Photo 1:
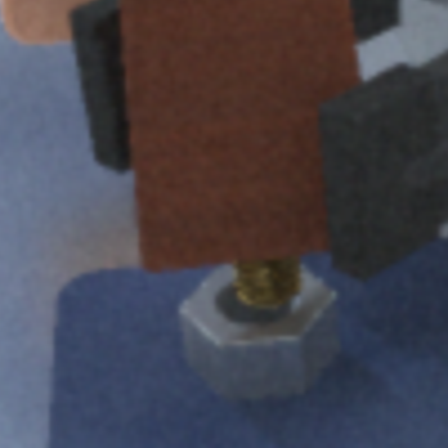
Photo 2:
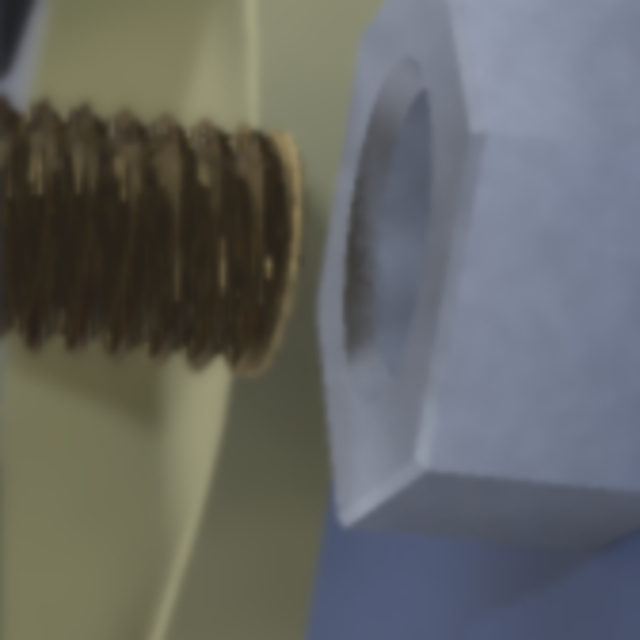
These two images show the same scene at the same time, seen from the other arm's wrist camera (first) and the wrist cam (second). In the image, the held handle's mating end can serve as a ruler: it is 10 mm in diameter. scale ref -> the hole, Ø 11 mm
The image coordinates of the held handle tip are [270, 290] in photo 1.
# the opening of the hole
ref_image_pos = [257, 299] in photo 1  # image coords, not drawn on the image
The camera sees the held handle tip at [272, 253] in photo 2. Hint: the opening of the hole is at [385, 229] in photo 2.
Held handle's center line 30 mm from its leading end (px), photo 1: [245, 90]
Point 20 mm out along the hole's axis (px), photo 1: [244, 177]
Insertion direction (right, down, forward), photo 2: [0.98, 0.11, 0.15]
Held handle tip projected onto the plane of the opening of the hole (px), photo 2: [359, 263]
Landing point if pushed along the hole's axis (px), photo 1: [272, 311]
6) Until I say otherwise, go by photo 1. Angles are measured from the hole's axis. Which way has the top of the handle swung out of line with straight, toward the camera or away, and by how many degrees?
Away from the camera, 4°
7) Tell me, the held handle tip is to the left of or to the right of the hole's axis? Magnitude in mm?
Right, 2.1 mm
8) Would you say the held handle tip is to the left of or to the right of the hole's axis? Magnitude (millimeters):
Right, 2.1 mm
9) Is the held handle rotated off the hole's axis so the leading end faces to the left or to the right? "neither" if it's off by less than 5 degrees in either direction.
neither
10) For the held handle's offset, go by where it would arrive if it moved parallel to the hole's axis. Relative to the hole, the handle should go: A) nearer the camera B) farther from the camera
B
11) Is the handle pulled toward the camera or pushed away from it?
pulled
